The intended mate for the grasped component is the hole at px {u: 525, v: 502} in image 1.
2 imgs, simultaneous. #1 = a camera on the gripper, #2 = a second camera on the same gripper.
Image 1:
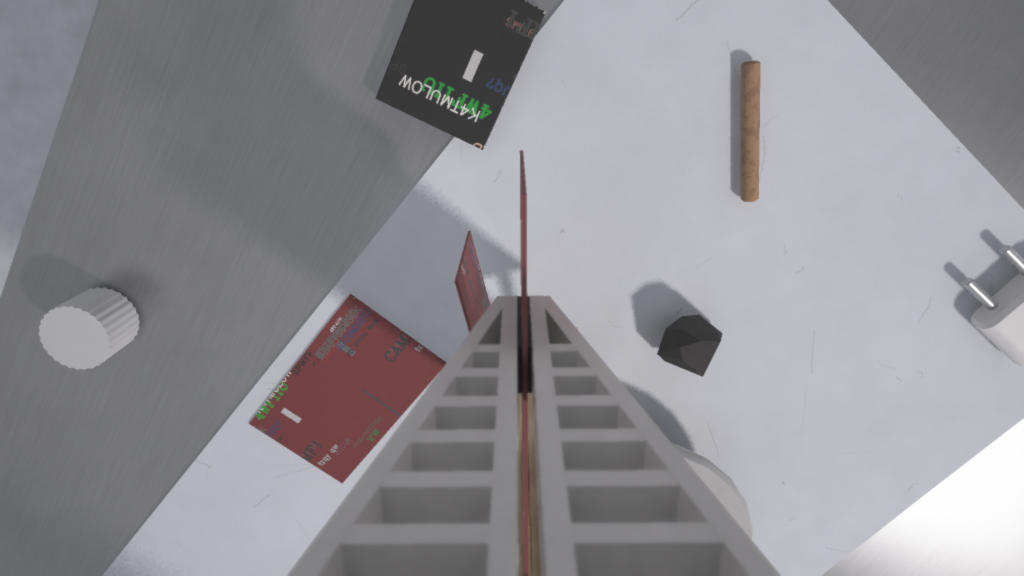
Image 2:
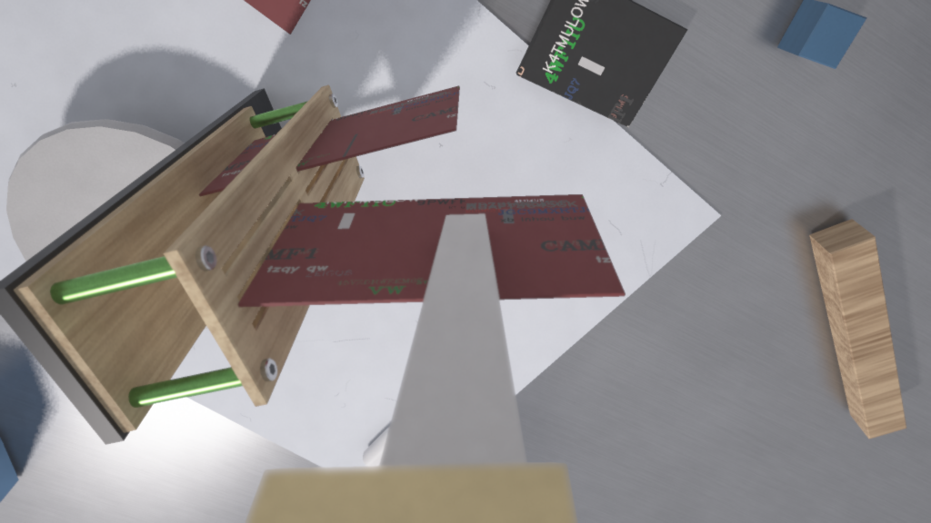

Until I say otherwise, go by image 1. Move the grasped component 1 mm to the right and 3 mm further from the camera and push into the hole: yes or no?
No. Swing the grasped component's back end 13° to the left, pivoting on its tip. Then make that move, and push it straight in.
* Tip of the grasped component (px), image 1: (524, 509)
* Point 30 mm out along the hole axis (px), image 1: (497, 402)
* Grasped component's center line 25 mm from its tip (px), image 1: (524, 422)
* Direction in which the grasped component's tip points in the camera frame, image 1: [0.01, 0.95, 0.32]
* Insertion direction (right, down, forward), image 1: [0.23, 0.92, 0.32]
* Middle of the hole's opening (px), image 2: (275, 242)
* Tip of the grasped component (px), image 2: (273, 247)
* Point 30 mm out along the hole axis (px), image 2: (381, 217)
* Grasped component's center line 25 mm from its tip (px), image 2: (367, 244)
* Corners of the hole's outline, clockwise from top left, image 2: (300, 199), (302, 203), (242, 300), (239, 295)
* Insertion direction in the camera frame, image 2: [-0.97, 0.22, 0.14]
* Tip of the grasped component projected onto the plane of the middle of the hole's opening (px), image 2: (271, 247)
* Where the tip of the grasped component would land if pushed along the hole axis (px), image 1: (525, 510)
